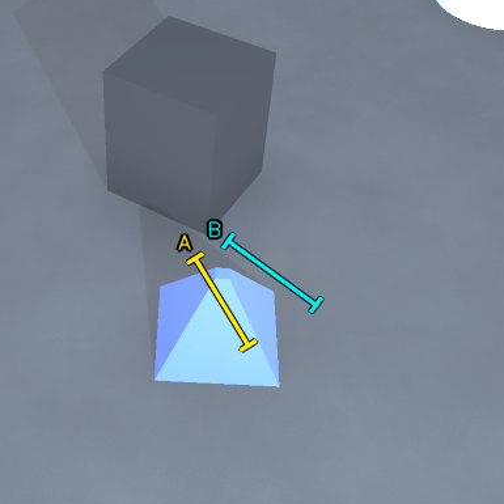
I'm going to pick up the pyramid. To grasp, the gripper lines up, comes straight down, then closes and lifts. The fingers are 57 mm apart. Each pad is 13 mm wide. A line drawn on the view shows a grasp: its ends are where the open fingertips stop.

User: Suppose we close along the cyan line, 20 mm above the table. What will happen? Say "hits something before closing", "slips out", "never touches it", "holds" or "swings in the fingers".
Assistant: never touches it
